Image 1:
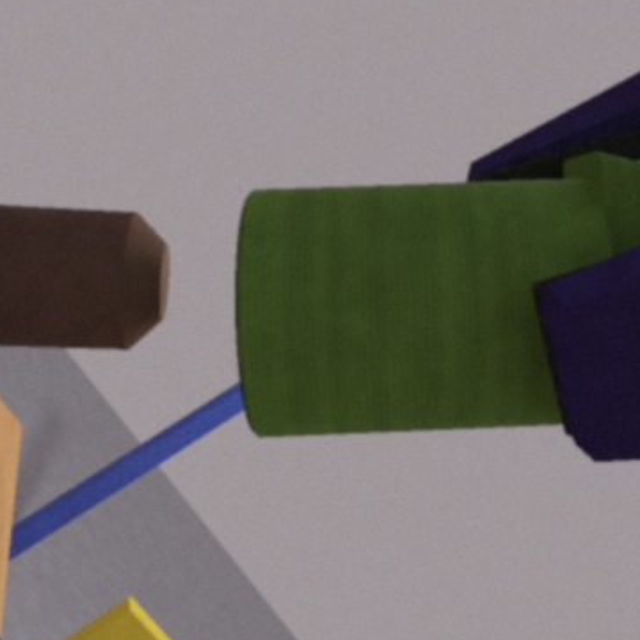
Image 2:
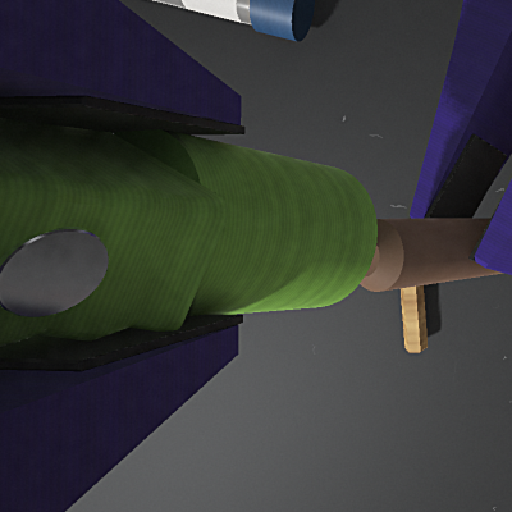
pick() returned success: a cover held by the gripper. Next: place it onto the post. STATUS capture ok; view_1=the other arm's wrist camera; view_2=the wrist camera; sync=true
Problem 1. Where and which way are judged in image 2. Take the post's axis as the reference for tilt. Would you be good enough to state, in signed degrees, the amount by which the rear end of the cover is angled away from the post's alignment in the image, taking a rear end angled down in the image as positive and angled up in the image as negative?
-4°
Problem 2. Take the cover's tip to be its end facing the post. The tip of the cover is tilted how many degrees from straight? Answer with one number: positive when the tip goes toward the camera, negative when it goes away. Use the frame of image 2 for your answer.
-8°
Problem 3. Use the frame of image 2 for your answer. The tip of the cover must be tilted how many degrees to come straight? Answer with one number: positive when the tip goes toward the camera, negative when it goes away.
+8°
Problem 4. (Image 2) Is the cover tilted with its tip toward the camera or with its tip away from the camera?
It's tilted 8° with its tip away from the camera.
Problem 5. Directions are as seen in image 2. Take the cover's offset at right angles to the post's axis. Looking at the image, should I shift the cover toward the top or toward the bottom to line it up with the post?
Shift it toward the bottom of the image.
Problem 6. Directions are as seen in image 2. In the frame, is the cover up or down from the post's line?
It's up from the line in the frame.
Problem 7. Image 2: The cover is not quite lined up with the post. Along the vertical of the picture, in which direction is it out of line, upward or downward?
Upward
